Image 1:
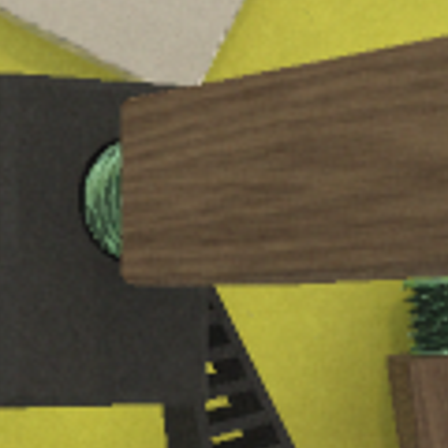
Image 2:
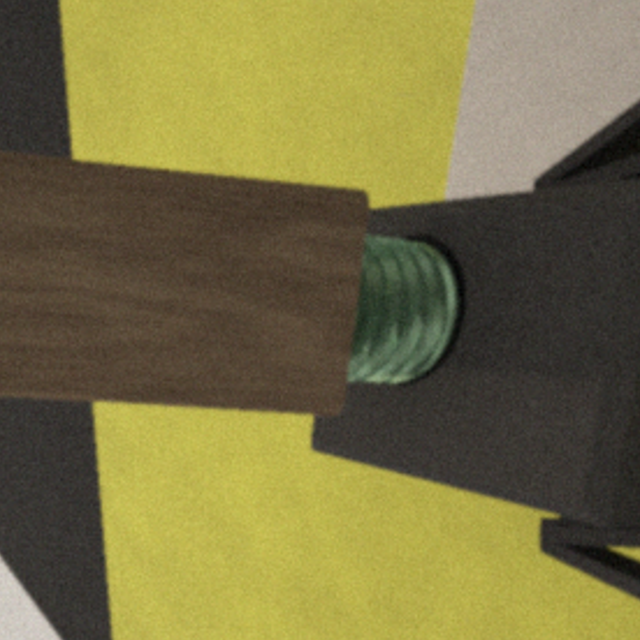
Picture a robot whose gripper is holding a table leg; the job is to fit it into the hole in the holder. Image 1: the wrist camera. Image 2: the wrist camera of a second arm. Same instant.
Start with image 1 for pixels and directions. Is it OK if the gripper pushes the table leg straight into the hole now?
Yes. It's lined up and straight, so slide it straight in.
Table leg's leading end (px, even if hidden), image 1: x=134, y=201
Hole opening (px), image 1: x=135, y=200
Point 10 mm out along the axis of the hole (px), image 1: x=176, y=195
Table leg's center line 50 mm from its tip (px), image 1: x=389, y=171
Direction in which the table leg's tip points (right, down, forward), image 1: [-0.39, 0.02, 0.92]
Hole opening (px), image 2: x=406, y=310
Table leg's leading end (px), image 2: x=406, y=312
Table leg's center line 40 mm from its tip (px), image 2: x=79, y=286
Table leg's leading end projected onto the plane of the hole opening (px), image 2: x=407, y=313
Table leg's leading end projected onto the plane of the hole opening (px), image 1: x=133, y=201
